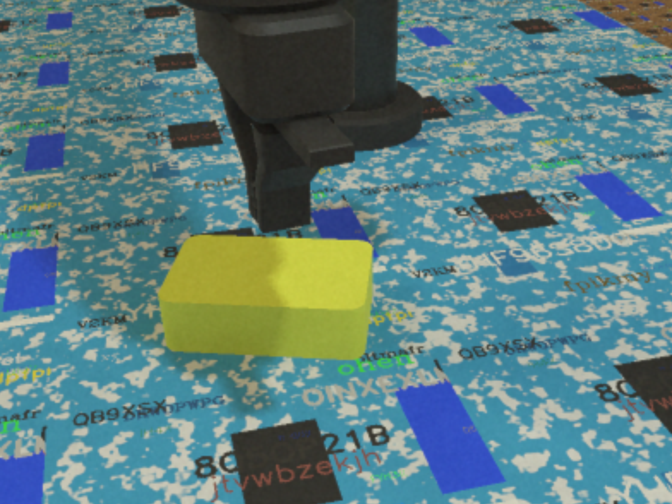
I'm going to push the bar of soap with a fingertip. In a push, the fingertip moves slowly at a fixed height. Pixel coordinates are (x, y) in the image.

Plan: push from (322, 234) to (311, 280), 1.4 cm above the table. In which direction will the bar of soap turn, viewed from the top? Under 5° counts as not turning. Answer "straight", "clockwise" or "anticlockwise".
clockwise
